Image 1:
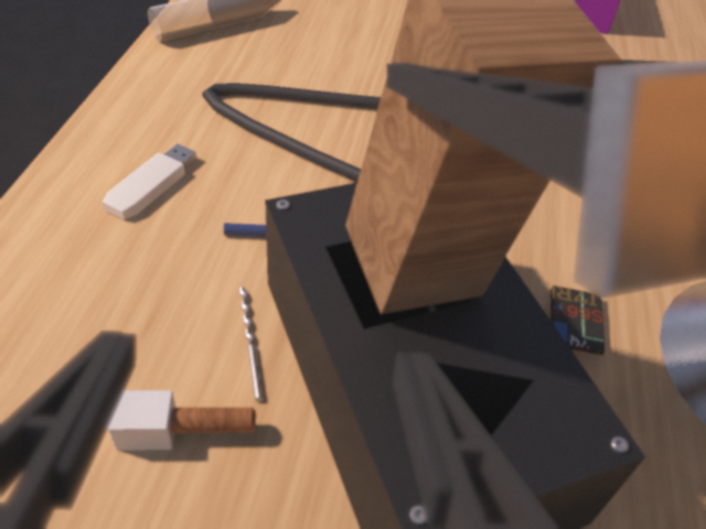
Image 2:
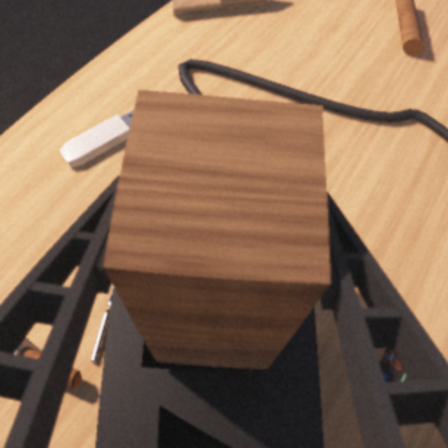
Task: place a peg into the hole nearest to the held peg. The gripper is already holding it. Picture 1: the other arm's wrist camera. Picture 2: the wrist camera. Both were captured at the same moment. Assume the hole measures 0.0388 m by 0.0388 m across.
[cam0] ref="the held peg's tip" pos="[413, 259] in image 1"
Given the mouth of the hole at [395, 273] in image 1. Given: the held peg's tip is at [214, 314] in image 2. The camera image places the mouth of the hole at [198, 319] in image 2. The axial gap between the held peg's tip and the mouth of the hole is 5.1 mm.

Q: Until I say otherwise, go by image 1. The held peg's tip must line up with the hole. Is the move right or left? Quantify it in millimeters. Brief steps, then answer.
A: Tip at [413, 259], hole at [395, 273]
Gap along the axis ≈ 5.1 mm
Pushed straight in, it lands at [411, 269]
Its miss has a component of 14.6 px right
Scale that way ≈ 2.87 px/mm
Offset = 14.6 / 2.87 = 5.1 mm
Answer: 5.1 mm left
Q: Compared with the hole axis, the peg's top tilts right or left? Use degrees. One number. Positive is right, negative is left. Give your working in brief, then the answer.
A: Tip at [413, 259]
50 mm back along its center line: [456, 155]
If it were straight, that would be at [436, 143]
The difference has a component of 22.2 px right
At about 3.47 px/mm, that's 22.2 / 3.47 = 6.4 mm
Its top leans asin(6.4 / 50) = 7° that way, so its tip points left
Answer: 7
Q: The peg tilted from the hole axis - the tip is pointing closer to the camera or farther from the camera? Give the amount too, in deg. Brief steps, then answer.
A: Tip at [413, 259]
50 mm back along its center line: [456, 155]
If it were straight, that would be at [436, 143]
The difference has a component of 6.8 px closer to the camera
At about 2.1 px/mm, that's 6.8 / 2.1 = 3.2 mm
Its top leans asin(3.2 / 50) = 4° that way, so its tip points farther from the camera
Answer: 4° farther
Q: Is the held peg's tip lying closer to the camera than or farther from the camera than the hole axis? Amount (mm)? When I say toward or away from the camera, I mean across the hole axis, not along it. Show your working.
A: Image 1: tip at [413, 259], hole at [395, 273]
Image 2: tip at [214, 314], hole at [198, 319]
Let g be the gap along the axis, d the offset away from image 1's camera, and s the offset to the right in image 1
s ≈ 5.1 mm
In image 1 it looks 5.7 mm out along the axis: 0.67 g + 0.74 d - 0.01 s = 5.7
In image 2 it looks 5.8 mm across the axis (right is positive): 0.72 d + 0.69 s = 5.8
Solving: g = 5.1 mm, d = 3.2 mm
Answer: 3.2 mm farther
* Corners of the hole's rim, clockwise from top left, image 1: [324, 246], [423, 225], [470, 302], [363, 329]
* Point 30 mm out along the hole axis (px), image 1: [406, 210]
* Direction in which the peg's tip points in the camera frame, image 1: [-0.18, 0.60, 0.78]
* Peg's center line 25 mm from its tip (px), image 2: [215, 294]
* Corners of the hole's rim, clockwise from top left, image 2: [150, 269], [252, 272], [253, 371], [141, 367]
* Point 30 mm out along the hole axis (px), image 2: [190, 284]
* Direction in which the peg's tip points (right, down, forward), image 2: [-0.14, 0.58, 0.80]
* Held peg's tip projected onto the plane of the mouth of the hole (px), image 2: [215, 319]
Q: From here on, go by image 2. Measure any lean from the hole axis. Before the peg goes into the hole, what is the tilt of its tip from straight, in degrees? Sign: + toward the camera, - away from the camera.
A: -8°
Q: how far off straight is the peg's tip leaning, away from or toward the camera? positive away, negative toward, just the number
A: +8°
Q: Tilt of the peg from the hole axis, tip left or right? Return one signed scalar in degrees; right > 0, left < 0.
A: -3
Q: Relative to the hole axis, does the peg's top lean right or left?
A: Right
